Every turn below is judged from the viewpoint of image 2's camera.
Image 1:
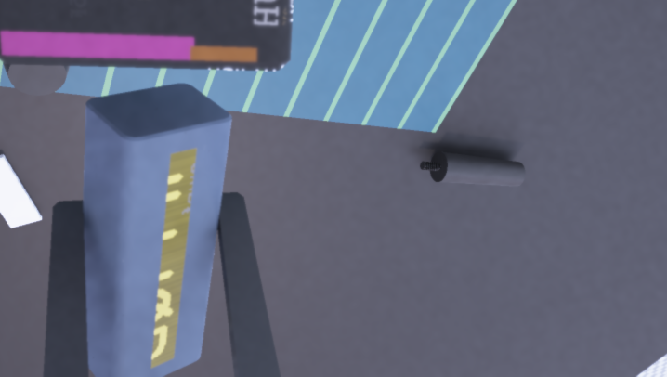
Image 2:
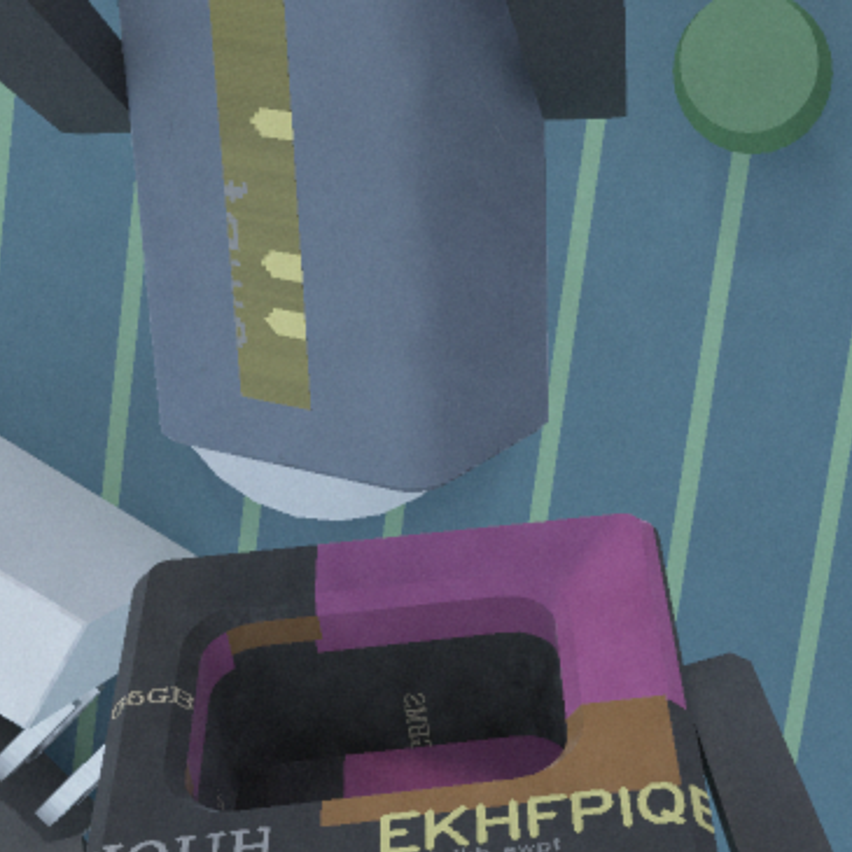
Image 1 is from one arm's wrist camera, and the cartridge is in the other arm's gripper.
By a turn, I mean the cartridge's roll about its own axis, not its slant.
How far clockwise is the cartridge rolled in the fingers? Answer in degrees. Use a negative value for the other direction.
+26
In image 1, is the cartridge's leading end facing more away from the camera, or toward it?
toward
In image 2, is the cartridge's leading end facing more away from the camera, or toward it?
away
